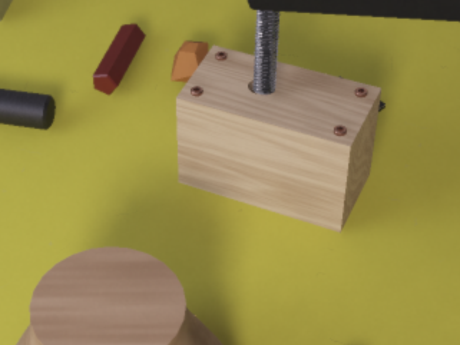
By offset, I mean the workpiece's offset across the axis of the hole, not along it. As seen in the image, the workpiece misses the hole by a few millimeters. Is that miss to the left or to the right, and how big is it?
To the right, 1.6 mm
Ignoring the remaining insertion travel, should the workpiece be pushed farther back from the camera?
Yes.
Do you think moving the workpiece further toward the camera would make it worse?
Yes
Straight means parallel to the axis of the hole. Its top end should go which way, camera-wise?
Toward the camera.
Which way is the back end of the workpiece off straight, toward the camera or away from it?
Away from the camera, by 12°.
